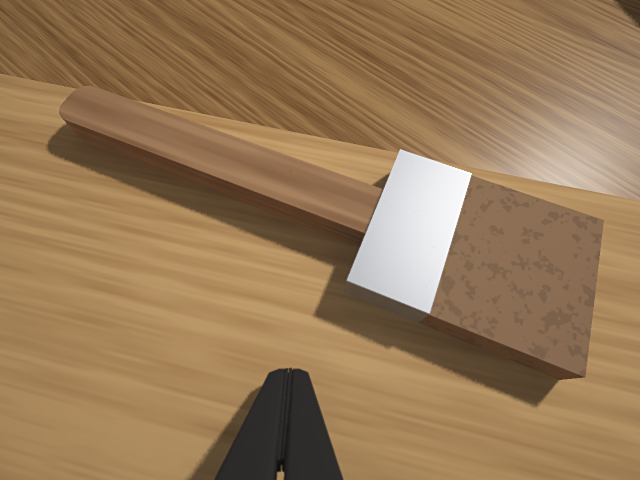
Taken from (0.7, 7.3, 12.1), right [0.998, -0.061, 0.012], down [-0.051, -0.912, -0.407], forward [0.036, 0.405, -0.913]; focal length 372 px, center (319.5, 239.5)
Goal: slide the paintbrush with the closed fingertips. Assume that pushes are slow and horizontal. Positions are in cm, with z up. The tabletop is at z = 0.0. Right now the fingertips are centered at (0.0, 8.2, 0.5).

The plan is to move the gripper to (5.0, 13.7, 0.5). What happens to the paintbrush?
It slides, and turns counterclockwise by about 20° (seen from above).

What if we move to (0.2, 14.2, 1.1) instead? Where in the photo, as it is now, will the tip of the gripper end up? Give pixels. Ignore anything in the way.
(288, 187)
